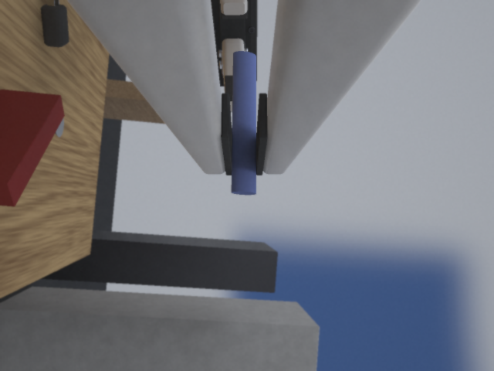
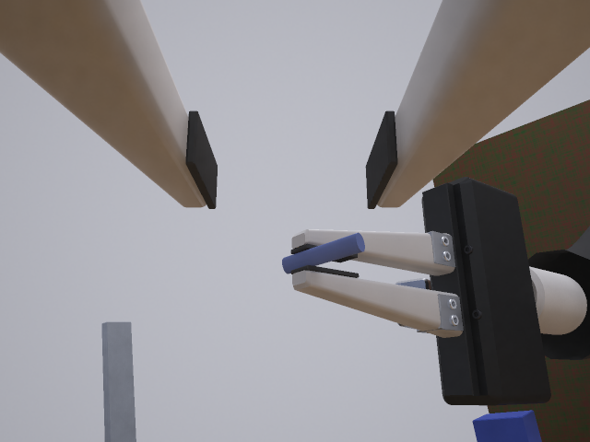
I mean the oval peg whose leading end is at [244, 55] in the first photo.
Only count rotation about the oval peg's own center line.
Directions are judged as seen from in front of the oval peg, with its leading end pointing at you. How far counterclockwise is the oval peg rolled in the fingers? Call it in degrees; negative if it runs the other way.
17

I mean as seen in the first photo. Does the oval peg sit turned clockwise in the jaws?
Yes

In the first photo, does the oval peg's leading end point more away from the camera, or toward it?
Away

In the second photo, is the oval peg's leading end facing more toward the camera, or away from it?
Toward
